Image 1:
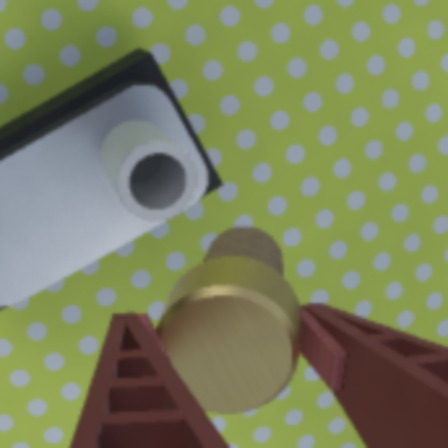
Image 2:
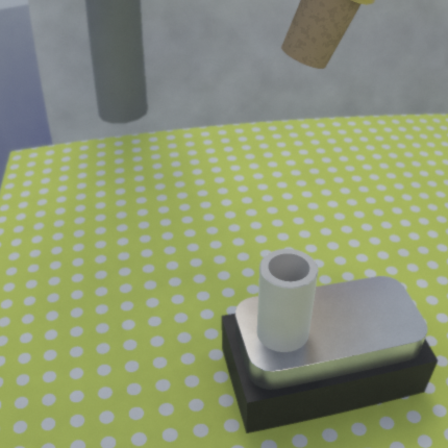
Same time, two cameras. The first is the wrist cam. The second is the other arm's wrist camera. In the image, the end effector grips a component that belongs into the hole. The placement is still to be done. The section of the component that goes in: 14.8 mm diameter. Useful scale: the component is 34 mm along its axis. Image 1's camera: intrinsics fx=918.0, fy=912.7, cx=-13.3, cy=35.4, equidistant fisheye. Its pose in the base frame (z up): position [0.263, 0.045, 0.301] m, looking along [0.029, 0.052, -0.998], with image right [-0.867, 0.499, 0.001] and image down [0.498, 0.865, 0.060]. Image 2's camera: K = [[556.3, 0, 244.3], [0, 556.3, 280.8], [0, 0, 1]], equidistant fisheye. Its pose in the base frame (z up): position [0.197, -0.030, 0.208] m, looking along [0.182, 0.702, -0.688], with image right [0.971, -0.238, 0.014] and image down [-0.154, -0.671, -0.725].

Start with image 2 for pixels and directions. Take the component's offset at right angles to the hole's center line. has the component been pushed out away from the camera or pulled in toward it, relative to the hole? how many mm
pulled in toward the camera, 3.5 mm

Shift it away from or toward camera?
Away

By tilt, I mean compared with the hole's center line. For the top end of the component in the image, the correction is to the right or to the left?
left
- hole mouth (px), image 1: (157, 181)
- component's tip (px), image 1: (244, 262)
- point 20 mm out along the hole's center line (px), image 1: (173, 199)
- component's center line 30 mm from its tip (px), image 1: (227, 341)
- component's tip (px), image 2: (303, 56)
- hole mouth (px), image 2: (289, 267)
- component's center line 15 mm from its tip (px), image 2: (326, 9)
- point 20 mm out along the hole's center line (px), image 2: (292, 223)
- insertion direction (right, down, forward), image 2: [-0.01, 0.73, 0.69]
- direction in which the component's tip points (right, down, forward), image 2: [-0.36, 0.67, 0.64]
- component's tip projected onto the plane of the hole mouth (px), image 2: (286, 273)
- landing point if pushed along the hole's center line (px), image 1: (158, 168)

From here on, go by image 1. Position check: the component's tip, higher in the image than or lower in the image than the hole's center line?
higher

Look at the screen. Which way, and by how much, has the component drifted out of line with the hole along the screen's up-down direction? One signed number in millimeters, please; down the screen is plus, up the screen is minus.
-3.6 mm

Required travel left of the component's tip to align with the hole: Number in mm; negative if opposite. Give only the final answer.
0.1

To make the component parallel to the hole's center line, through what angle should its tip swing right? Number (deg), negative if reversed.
-20

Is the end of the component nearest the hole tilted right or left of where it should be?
right
